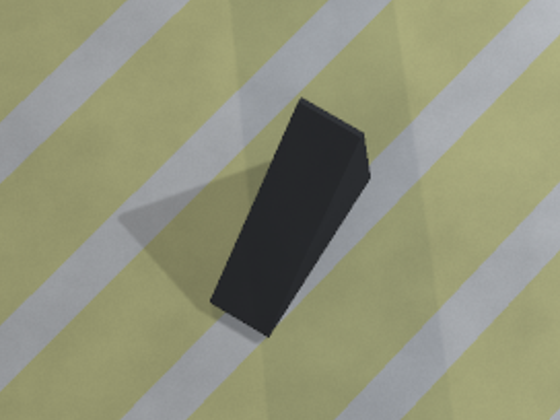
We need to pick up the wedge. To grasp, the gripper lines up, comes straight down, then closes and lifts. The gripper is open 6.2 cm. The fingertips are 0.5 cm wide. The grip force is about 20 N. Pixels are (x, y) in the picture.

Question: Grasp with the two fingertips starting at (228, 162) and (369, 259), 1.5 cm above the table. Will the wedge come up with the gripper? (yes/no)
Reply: yes
